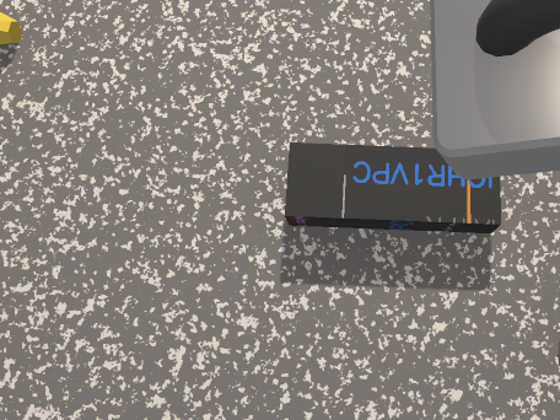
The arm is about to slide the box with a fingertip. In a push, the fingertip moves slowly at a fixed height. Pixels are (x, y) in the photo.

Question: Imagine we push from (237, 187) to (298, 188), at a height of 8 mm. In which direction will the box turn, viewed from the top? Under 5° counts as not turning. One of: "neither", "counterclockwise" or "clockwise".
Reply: neither

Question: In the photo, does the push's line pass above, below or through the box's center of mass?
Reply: Through it

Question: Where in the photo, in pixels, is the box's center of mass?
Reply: (392, 188)

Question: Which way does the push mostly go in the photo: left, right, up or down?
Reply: right
